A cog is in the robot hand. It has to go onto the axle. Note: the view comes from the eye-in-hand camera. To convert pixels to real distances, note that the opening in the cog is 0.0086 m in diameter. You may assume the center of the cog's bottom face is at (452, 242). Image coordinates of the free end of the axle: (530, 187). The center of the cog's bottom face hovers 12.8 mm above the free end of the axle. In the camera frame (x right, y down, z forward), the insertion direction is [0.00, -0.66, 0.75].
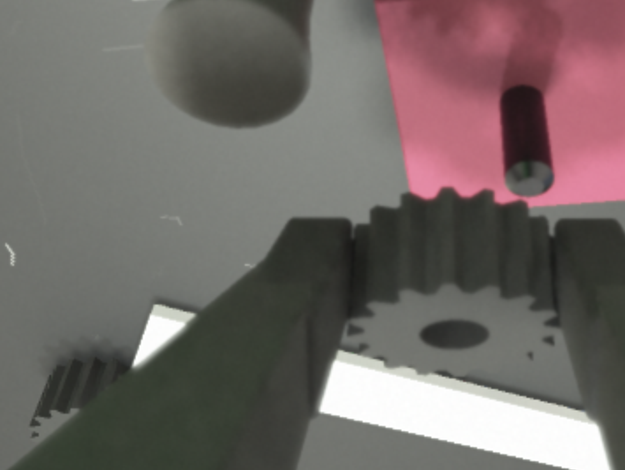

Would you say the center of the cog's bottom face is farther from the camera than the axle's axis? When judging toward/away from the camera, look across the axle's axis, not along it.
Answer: no

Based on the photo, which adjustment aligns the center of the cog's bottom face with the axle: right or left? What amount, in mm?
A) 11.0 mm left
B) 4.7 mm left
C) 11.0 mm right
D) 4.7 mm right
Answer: C

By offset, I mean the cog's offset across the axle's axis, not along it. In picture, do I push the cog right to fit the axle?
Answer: Yes

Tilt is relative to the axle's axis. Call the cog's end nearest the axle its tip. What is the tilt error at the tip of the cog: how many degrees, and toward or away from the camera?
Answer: 11.4° toward the camera

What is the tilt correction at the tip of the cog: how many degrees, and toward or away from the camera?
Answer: 11.4° away from the camera

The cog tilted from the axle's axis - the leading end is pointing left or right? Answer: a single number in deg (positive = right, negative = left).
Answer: -0.1
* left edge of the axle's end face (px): (516, 188)
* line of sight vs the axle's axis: 44.8 degrees
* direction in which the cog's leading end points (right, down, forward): [-0.02, -0.80, 0.60]
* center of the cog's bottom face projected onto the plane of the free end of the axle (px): (452, 174)
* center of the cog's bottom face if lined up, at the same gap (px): (536, 255)
